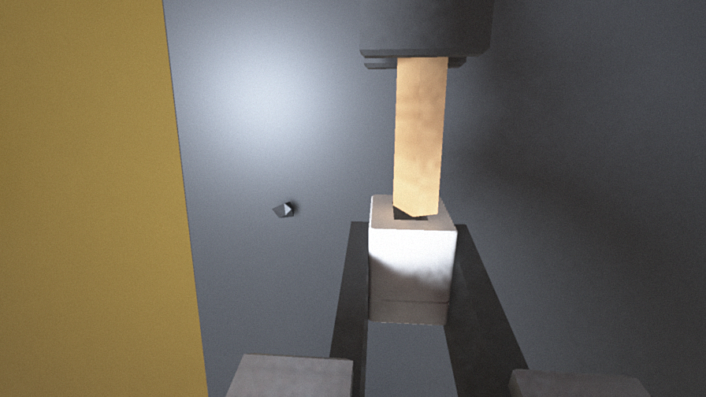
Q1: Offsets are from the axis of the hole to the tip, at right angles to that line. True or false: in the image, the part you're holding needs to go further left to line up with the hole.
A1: True
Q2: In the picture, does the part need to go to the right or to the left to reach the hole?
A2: It needs to go to the left.
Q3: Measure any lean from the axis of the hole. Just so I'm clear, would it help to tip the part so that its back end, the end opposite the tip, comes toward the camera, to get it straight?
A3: Yes
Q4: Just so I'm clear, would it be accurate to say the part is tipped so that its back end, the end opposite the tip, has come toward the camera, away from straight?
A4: No
